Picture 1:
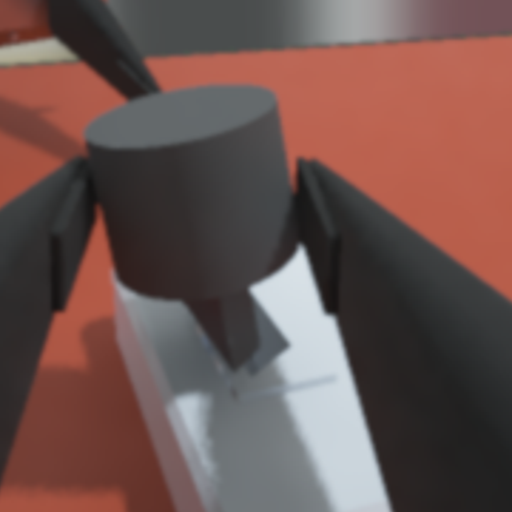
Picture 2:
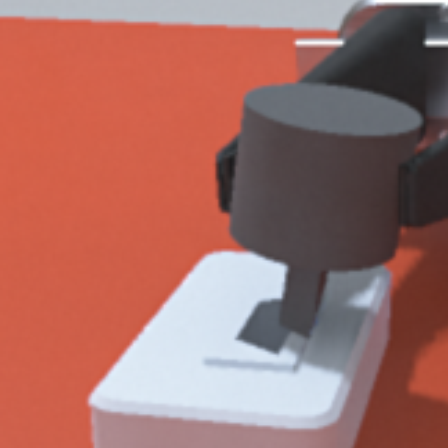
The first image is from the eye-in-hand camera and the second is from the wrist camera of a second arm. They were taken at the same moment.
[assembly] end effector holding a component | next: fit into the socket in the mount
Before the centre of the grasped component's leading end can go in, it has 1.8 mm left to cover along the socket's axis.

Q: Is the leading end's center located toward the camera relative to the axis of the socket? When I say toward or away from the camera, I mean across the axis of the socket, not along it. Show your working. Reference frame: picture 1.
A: Picture 1: leading end at (222, 328), socket at (245, 320)
Picture 2: leading end at (301, 309), socket at (271, 321)
Let g be the gap along the axis, d the offset away from picture 1's camera, and s the offset to the right in picture 1
s ≈ -4.7 mm
In picture 1 it looks -1.4 mm out along the axis: 0.87 g + 0.5 d + 0.01 s = -1.4
In picture 2 it looks 2.6 mm out along the axis: 0.93 g - 0.32 d + 0.18 s = 2.6
Solving: g = 1.7 mm, d = -5.7 mm
So: yes
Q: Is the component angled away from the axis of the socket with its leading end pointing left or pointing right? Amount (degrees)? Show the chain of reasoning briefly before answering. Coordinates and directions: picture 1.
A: Leading end at (222, 328)
30 mm back along its center line: (195, 190)
If it were straight, that would be at (216, 187)
The difference has a component of 21.4 px left
At about 5.15 px/mm, that's 21.4 / 5.15 = 4.2 mm
Its back end leans asin(4.2 / 30) = 8° that way, so its leading end points right
So: right, 8 degrees
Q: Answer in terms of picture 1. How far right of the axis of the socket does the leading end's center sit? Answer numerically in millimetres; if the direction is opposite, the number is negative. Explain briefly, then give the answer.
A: Leading end at (222, 328), socket at (245, 320)
Gap along the axis ≈ 1.8 mm
Pushed straight in, it lands at (222, 336)
Its miss has a component of 22.8 px left
Scale that way ≈ 4.87 px/mm
Offset = 22.8 / 4.87 = 4.7 mm
So: -4.7
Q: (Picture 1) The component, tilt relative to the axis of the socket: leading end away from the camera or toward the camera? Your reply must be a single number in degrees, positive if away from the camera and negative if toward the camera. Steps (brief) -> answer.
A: If it were straight, the component would be seen about 60° from end-on
It's seen about 59° from end-on
Its back end leans 60 - 59 = 1° toward the camera, so its leading end points away from the camera
So: 1
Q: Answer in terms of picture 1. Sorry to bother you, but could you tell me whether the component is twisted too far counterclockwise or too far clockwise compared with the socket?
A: Counterclockwise
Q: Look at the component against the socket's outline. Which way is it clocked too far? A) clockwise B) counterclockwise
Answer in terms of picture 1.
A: B
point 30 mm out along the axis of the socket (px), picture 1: (240, 184)
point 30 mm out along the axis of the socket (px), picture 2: (271, 190)
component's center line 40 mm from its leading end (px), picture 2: (328, 135)
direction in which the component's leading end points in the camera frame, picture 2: [-0.10, 0.86, 0.50]
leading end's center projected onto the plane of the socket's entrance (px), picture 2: (301, 316)
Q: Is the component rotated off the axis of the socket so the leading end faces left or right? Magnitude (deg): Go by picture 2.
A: left, 7 degrees
